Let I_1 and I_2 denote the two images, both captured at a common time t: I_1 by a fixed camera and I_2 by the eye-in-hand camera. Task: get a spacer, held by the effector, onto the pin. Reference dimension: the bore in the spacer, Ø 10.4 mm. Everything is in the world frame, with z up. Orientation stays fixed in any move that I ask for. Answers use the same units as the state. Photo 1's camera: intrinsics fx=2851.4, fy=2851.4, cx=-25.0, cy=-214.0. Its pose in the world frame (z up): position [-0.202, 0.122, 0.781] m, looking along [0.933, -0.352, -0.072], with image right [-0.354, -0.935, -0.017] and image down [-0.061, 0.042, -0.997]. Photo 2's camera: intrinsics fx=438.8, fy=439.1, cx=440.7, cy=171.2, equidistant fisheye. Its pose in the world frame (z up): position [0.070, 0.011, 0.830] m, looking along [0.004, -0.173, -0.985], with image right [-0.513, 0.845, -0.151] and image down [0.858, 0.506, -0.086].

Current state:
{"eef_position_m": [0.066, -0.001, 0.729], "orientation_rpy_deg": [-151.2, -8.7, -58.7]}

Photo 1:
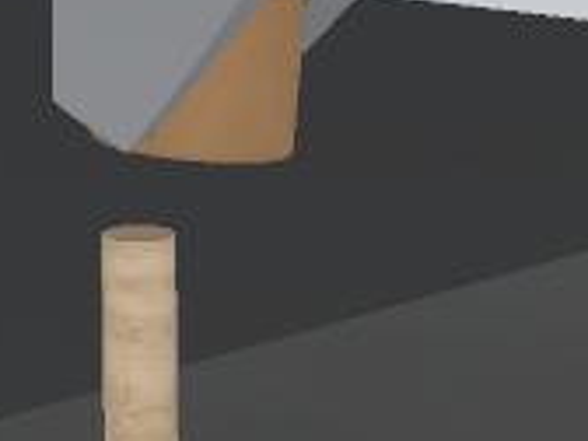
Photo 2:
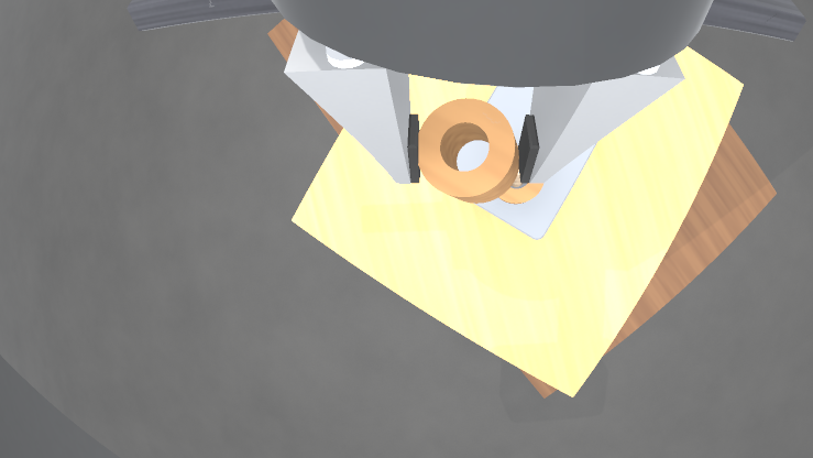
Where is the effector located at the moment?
[0.066, -0.001, 0.729]
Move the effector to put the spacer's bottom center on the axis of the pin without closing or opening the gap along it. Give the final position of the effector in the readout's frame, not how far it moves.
[0.060, 0.008, 0.729]
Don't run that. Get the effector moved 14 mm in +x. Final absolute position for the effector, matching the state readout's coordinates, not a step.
[0.080, -0.001, 0.729]
